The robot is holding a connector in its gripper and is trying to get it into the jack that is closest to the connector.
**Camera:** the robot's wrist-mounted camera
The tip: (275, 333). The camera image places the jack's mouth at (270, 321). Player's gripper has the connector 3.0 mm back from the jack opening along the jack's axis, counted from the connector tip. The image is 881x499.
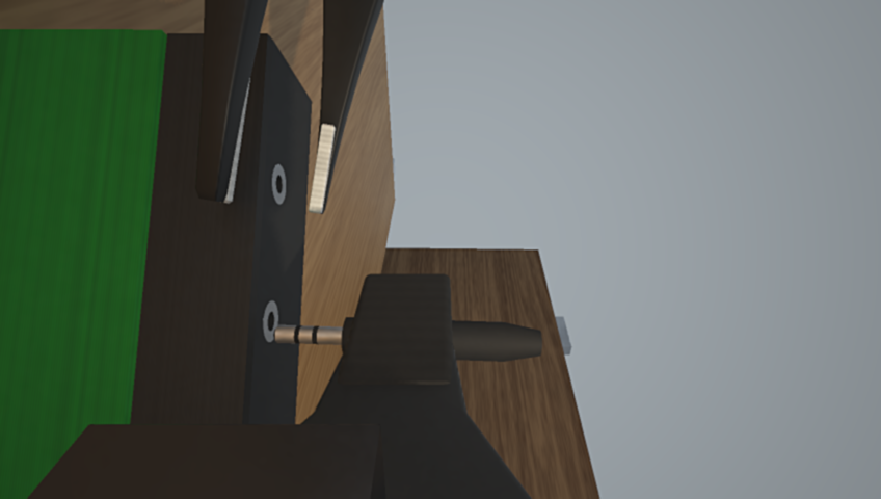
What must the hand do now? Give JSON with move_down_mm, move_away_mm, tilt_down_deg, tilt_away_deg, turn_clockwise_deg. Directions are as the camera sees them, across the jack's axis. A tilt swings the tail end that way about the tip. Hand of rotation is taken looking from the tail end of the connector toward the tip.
{"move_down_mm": -2.5, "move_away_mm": 5.3, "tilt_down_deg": -1, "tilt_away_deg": 1, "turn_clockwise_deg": 0}
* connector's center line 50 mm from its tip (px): (530, 342)
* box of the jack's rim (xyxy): [267, 311, 274, 331]
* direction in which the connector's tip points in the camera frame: [-1.00, -0.03, 0.04]
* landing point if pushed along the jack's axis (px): (260, 333)
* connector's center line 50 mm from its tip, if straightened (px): (529, 337)
